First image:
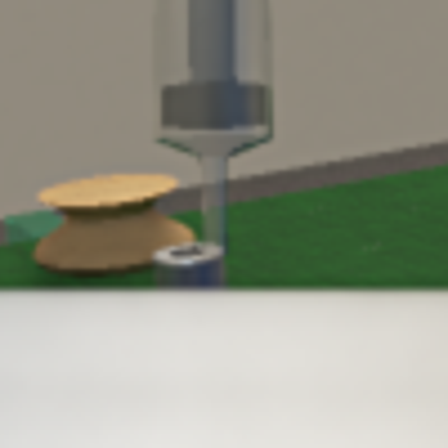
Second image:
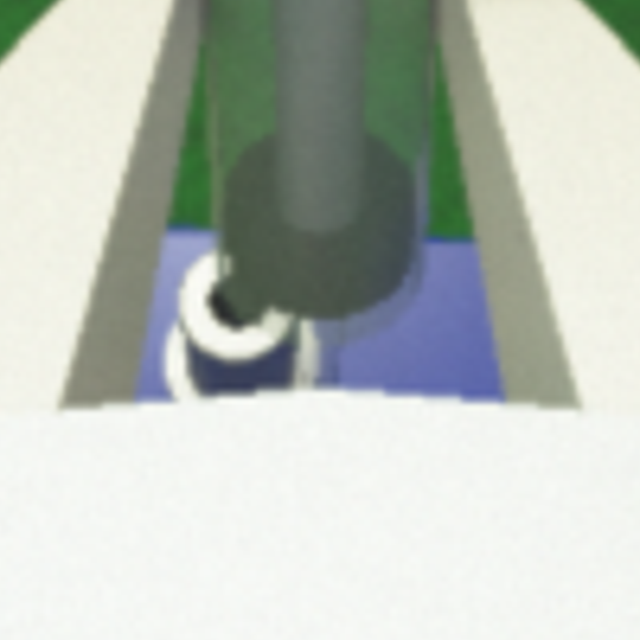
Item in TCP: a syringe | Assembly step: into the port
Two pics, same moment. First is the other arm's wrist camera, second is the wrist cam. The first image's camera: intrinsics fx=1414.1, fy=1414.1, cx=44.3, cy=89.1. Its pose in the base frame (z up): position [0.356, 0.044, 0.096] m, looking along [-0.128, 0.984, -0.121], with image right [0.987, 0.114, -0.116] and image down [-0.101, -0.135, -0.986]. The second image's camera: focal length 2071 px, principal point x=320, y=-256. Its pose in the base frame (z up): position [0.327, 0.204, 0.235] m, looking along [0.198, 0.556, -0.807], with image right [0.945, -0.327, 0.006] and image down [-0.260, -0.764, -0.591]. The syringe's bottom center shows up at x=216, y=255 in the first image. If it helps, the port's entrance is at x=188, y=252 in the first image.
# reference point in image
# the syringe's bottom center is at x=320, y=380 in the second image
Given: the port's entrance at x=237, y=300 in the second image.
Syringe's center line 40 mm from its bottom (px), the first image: x=211, y=10
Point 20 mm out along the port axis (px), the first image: x=175, y=136
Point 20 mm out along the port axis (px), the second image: x=232, y=218
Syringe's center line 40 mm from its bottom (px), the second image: x=320, y=99
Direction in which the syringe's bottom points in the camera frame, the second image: [0.00, 0.78, 0.62]
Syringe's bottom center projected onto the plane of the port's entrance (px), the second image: x=319, y=386
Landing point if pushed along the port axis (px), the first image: x=217, y=266
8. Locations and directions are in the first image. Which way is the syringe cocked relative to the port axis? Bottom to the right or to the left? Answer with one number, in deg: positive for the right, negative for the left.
-5.0
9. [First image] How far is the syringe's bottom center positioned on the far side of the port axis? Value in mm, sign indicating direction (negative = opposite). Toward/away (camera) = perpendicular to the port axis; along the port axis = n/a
-10.9
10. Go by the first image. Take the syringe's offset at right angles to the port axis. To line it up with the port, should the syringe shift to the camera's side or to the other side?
the other side
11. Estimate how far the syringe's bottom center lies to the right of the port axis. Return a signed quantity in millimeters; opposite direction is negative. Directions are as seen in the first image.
4.5
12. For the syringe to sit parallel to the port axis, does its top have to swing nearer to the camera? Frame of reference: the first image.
Yes
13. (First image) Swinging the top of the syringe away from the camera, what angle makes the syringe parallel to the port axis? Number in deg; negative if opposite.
-14.4
